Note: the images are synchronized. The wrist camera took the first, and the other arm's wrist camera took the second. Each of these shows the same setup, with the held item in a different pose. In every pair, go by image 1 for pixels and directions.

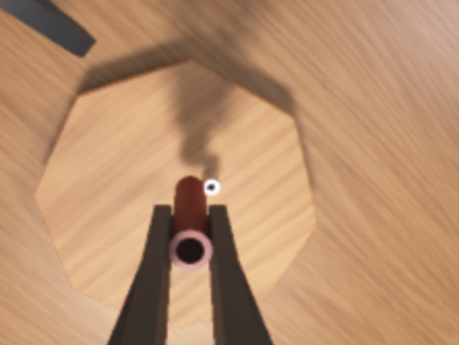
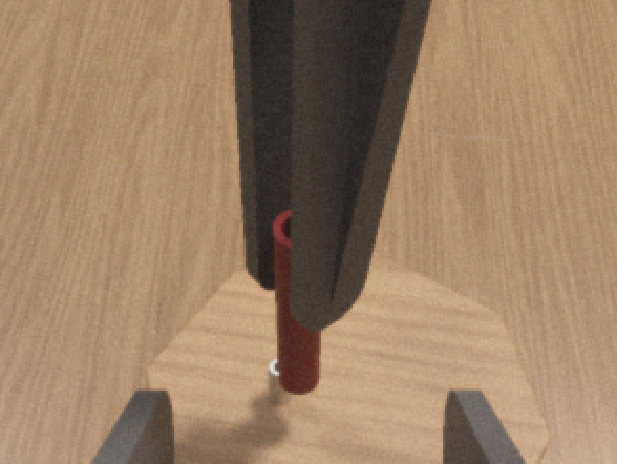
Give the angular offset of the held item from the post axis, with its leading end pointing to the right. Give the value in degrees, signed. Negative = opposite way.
0

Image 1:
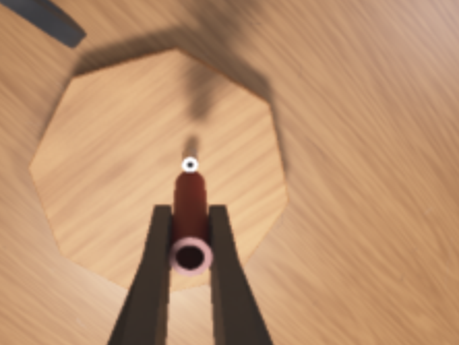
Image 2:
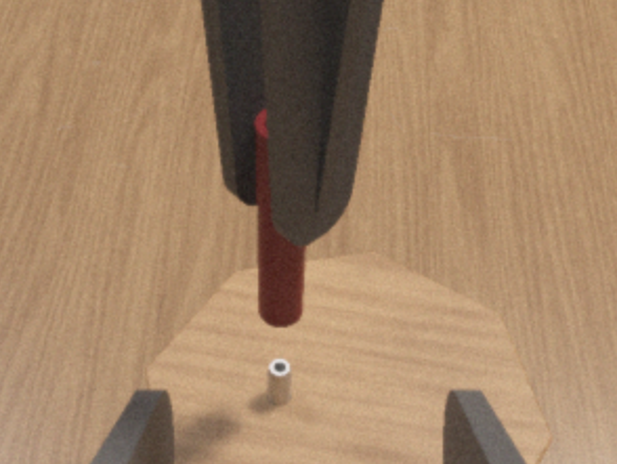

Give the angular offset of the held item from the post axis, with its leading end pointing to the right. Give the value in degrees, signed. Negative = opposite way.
0

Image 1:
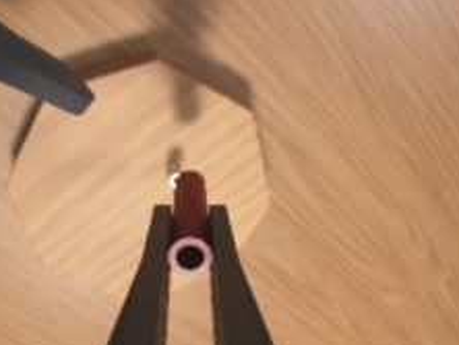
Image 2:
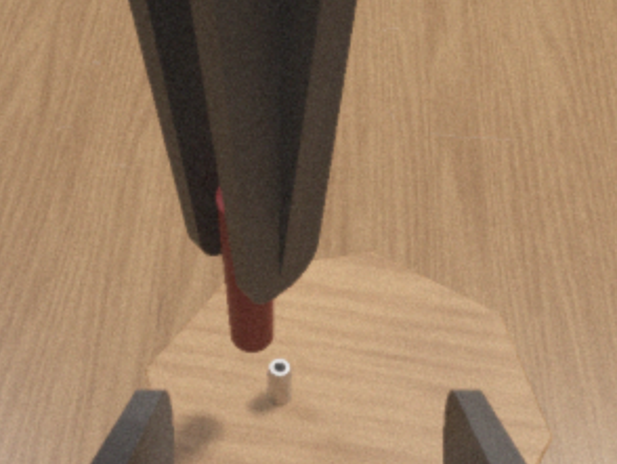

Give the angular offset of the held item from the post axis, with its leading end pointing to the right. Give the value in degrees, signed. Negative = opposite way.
6

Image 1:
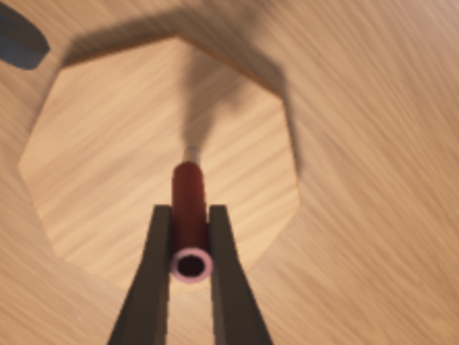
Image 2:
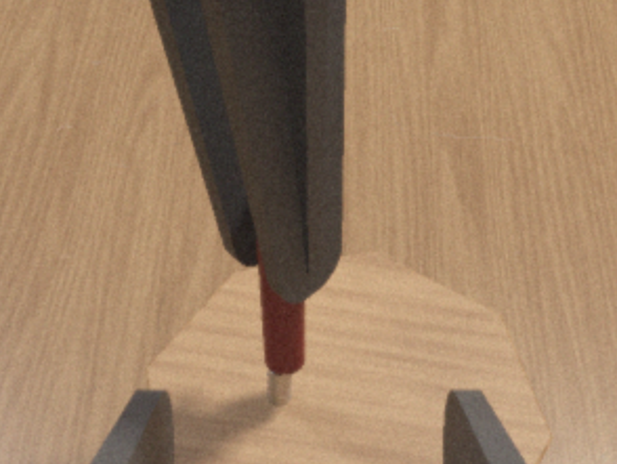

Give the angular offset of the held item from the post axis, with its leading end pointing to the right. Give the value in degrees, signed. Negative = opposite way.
-4

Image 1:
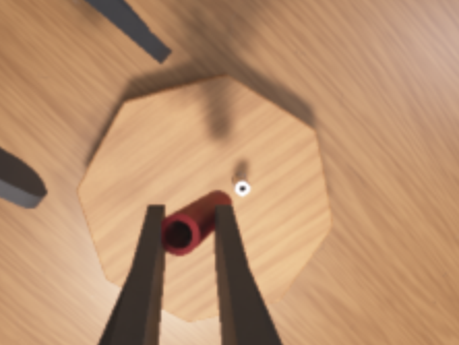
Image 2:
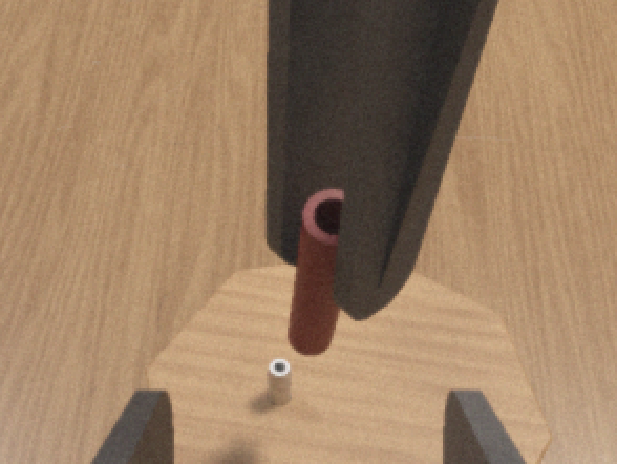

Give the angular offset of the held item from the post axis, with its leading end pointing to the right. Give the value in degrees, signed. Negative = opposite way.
10
